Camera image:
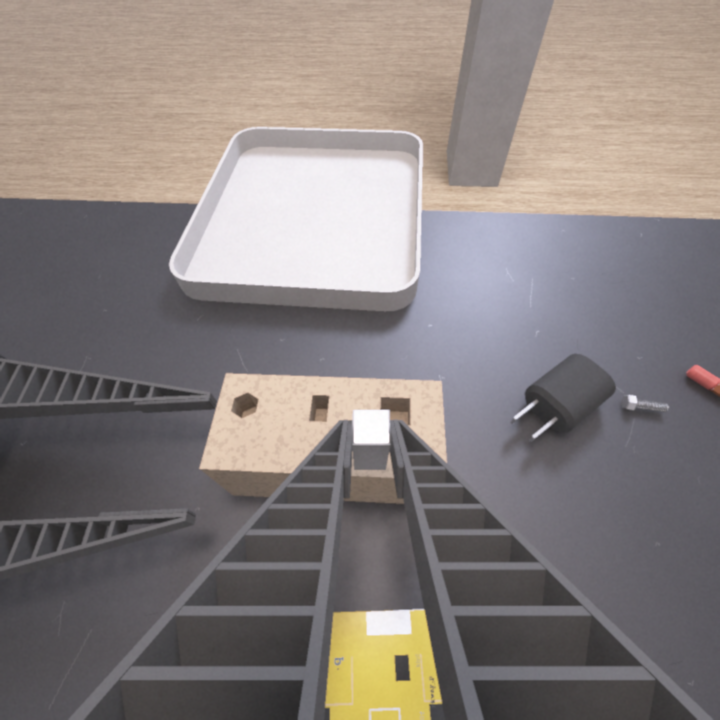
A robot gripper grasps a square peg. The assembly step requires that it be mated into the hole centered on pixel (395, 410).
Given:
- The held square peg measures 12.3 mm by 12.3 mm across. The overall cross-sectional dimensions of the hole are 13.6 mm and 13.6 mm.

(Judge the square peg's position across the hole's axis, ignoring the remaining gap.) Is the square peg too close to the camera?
Yes.
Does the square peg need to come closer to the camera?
No.
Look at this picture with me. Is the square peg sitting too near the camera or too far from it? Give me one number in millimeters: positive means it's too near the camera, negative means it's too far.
+25 mm
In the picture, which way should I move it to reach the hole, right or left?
right
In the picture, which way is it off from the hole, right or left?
left
